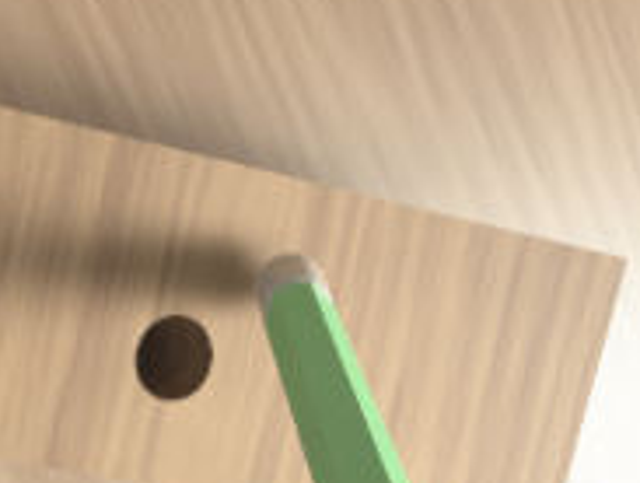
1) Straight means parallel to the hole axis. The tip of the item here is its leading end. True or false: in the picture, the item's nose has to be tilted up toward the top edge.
False
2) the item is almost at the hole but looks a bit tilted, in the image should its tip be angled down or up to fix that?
its tip should be angled down.
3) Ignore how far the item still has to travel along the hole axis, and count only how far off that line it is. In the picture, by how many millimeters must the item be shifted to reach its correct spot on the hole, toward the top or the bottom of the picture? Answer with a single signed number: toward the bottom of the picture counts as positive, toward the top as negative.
+11.0 mm
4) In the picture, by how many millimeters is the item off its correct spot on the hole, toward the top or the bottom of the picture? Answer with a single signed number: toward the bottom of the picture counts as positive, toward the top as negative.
-11.0 mm
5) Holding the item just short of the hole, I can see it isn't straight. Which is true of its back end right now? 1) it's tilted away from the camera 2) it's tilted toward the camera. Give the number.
2
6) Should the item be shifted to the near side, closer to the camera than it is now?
Yes
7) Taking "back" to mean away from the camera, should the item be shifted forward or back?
forward
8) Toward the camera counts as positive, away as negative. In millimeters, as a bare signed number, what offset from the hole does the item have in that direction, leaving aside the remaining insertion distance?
-9.9
